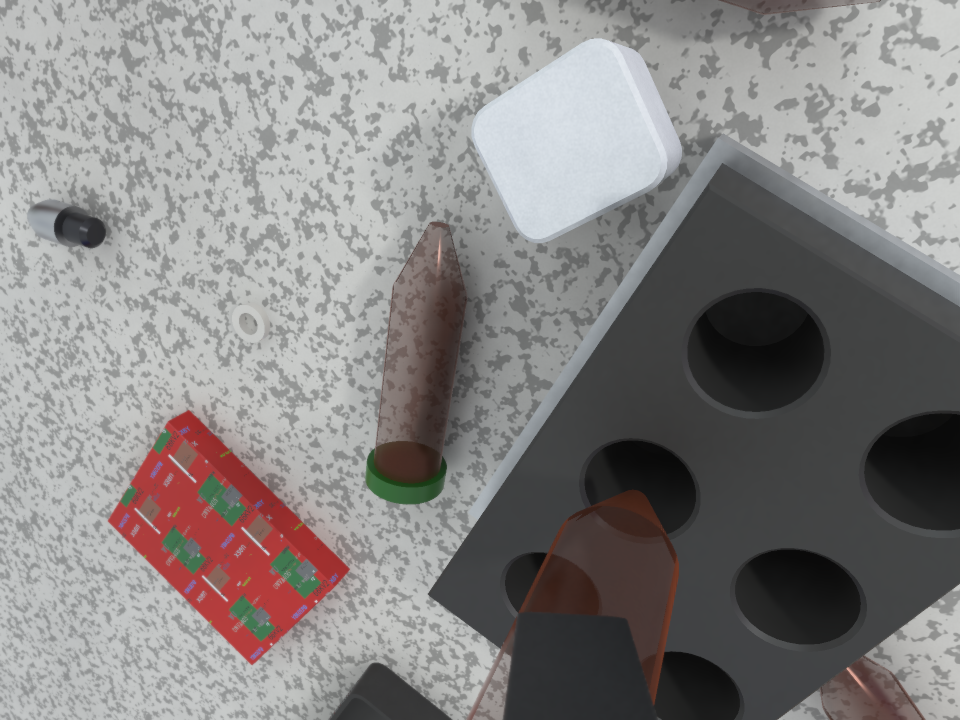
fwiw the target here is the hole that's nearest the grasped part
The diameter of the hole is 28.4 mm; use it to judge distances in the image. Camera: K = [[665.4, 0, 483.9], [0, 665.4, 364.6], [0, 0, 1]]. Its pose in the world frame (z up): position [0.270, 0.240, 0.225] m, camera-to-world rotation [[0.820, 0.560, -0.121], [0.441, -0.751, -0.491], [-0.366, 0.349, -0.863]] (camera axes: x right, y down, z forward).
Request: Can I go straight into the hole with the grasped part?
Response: Yes. It's lined up and straight, so guide it straight in.
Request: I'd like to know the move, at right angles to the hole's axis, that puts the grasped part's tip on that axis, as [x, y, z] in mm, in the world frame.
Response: [0.0, 0.0, 0.0]
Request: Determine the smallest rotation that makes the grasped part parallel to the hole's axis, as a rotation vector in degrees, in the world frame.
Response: [0, 0, 0]
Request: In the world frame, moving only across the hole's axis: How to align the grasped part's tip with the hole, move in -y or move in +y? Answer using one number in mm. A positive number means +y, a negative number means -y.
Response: 0
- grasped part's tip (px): (634, 501)
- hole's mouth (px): (637, 492)
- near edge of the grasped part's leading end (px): (638, 490)
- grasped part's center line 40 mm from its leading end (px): (599, 607)
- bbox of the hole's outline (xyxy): [583, 442, 695, 539]
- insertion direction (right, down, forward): [0.37, -0.35, 0.86]
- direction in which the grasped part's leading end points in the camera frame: [0.37, -0.35, 0.86]
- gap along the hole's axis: 4 mm
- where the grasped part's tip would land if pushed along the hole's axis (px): (637, 492)
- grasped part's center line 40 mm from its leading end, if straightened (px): (600, 608)
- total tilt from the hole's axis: 0°
